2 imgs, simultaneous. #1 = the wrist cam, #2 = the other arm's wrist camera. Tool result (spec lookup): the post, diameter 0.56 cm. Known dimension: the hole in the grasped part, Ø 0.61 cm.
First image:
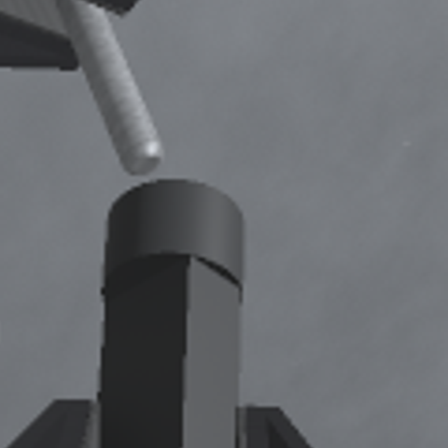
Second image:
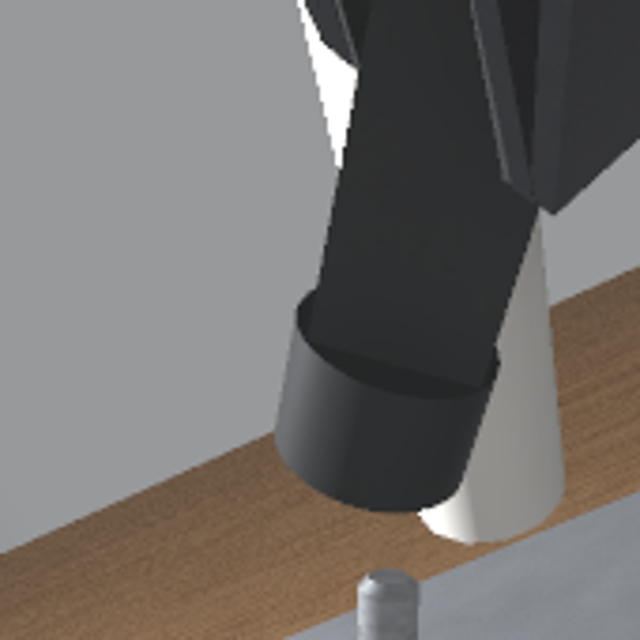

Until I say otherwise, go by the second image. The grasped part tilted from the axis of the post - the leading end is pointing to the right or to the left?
left

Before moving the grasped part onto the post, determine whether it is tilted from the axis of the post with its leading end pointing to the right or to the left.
left

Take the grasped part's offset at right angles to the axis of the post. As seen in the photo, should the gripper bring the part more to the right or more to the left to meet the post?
It should bring it more to the right.

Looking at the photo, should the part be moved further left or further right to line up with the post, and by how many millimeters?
Further right, 2 mm

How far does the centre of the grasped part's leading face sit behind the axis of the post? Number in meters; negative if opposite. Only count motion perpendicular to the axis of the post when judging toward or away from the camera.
-0.002

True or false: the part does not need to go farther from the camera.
False

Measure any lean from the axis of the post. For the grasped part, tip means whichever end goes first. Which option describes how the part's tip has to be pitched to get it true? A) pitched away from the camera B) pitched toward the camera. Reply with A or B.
B

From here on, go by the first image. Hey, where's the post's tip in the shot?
(145,164)

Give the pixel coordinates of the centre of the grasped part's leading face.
(175,223)

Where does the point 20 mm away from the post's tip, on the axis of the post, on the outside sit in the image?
(198,291)

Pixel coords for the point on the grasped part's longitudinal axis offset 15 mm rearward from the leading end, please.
(170,328)

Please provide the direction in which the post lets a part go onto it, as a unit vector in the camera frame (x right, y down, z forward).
[-0.32, -0.86, 0.41]

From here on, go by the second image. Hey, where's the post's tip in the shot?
(388,576)

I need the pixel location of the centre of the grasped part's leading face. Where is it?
(369,453)

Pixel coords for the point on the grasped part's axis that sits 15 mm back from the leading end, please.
(413,282)

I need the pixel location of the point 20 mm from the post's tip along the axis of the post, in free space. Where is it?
(391,342)

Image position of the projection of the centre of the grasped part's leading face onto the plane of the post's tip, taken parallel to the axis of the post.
(369,582)

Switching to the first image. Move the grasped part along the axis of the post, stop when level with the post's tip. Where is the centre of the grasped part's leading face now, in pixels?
(145,152)

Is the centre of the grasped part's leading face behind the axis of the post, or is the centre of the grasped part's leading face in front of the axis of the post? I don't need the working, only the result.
in front

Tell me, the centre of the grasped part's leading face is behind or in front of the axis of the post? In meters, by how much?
0.002 m in front
